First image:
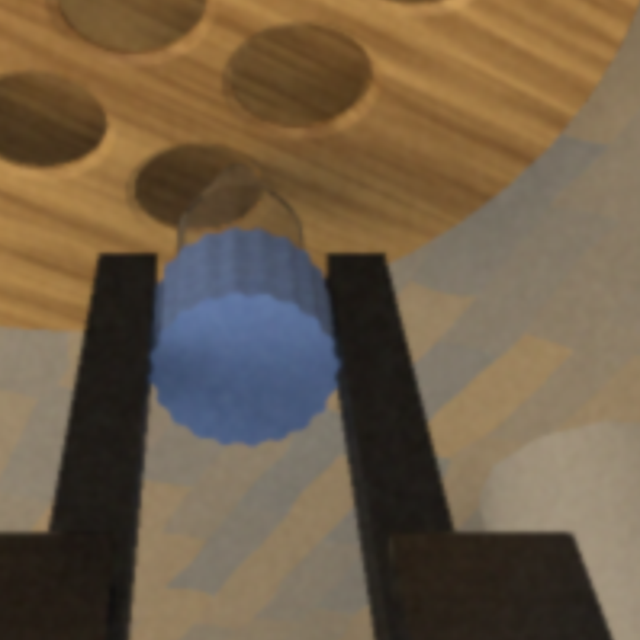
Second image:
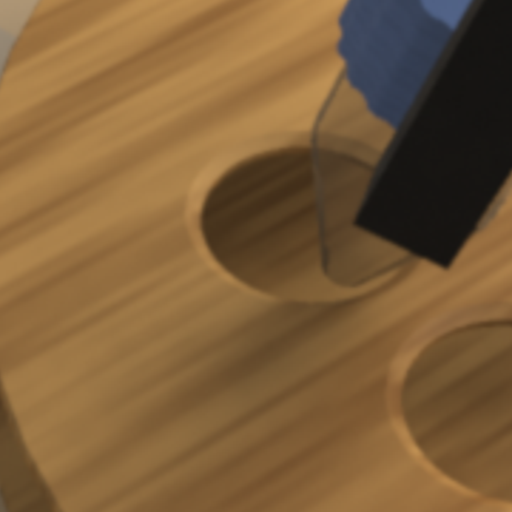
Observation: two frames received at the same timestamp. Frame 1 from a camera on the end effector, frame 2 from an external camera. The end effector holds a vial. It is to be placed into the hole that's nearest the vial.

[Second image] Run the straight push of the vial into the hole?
No. Swing the vial's tail end 15° left and 3° to the far side, pivoting on its tip. Move the vial 4.9 mm left and 8.7 mm to the far side. Then slide it straight in.
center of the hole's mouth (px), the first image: (199, 194)
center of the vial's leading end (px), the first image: (237, 175)
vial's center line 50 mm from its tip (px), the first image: (244, 370)
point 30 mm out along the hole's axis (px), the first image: (197, 333)
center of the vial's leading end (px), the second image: (344, 268)
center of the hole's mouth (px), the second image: (308, 215)
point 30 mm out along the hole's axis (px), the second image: (327, 25)
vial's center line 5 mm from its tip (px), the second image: (359, 242)
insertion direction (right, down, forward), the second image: [0.03, 0.70, 0.72]
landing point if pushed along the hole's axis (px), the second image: (343, 273)
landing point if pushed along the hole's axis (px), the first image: (237, 171)
